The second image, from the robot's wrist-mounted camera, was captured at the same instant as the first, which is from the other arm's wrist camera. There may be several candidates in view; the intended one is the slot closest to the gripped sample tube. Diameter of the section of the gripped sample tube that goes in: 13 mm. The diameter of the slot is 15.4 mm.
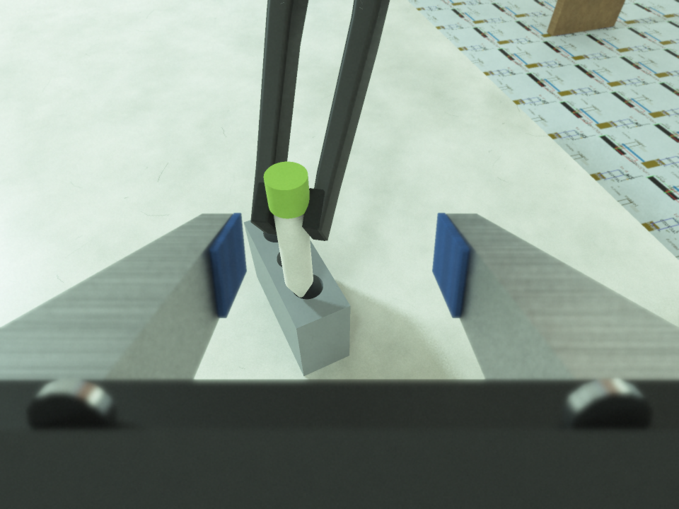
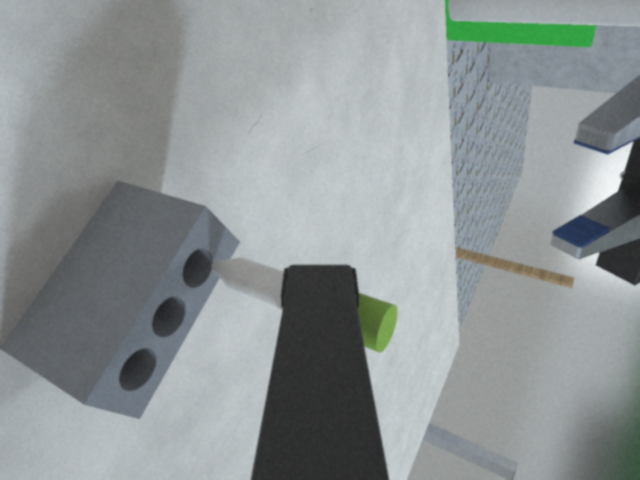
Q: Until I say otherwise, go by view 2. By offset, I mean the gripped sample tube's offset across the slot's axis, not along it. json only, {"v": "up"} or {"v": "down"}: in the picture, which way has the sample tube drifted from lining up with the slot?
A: {"v": "up"}

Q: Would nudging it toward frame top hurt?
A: Yes

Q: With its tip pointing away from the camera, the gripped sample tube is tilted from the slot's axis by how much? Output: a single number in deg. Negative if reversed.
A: 0.0

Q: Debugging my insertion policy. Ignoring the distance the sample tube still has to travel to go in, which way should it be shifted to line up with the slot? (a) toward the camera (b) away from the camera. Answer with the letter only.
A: a

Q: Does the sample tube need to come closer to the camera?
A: Yes.
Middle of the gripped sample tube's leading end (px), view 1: (300, 294)
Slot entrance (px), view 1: (307, 286)
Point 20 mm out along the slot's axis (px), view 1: (304, 260)
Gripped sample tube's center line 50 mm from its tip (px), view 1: (291, 220)
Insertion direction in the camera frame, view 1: [0.01, 0.65, 0.76]
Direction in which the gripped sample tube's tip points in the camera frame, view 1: [0.01, 0.65, 0.76]
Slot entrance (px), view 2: (198, 268)
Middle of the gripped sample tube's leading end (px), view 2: (214, 265)
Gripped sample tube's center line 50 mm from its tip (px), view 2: (326, 306)
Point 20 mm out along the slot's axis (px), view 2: (239, 283)
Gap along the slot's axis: 2 mm
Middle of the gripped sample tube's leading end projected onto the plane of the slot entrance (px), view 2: (211, 264)
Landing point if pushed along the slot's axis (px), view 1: (301, 296)

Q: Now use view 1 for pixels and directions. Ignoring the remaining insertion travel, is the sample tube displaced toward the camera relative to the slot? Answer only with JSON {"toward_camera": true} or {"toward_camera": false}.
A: {"toward_camera": true}

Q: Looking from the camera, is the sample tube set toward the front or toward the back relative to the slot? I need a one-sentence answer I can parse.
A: It is set toward the front.

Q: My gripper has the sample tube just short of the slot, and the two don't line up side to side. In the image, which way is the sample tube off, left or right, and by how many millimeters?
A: Left, 4 mm

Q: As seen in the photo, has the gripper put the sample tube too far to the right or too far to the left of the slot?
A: It has put it too far to the left.
